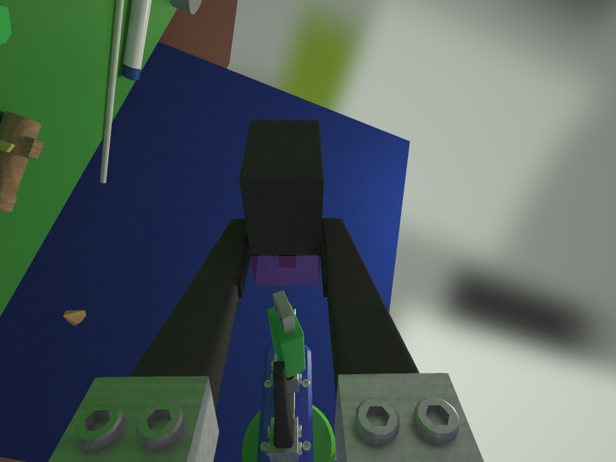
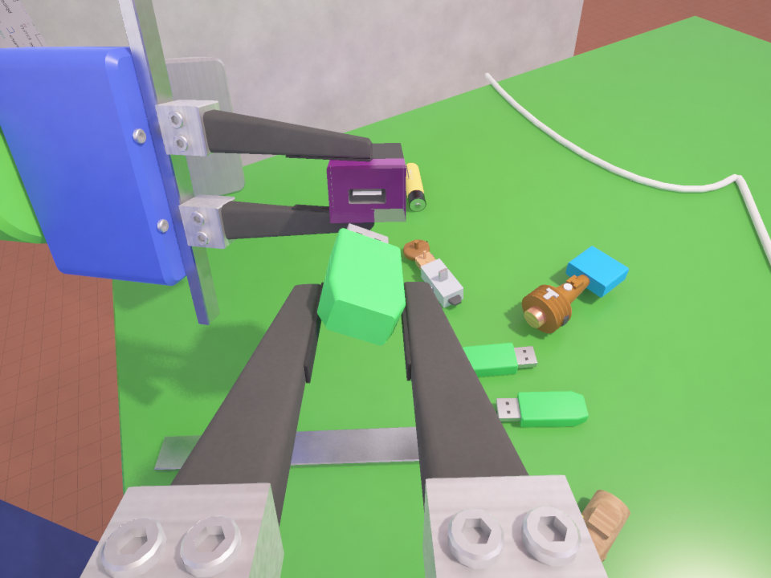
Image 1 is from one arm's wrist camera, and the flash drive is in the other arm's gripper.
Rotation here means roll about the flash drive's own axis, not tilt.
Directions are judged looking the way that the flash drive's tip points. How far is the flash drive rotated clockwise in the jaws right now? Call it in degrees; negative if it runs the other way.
21
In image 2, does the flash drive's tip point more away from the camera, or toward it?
Away
